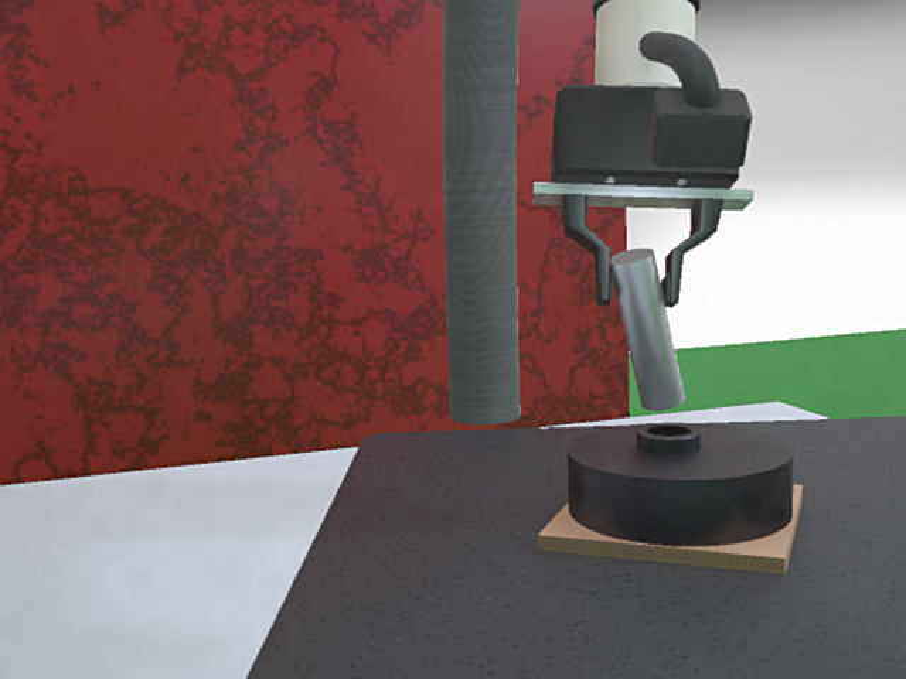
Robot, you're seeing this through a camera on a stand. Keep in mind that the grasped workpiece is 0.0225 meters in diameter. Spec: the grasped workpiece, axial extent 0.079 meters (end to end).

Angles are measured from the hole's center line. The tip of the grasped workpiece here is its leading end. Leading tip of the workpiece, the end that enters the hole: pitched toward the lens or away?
Away
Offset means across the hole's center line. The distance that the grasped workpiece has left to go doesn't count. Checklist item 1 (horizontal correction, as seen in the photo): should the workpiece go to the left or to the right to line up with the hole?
Right
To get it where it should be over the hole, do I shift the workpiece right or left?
right
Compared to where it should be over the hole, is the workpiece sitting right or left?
left
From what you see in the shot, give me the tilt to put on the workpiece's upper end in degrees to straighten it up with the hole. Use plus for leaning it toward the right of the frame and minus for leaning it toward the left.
11°
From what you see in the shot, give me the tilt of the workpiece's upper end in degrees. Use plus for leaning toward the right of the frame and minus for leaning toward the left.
-11°
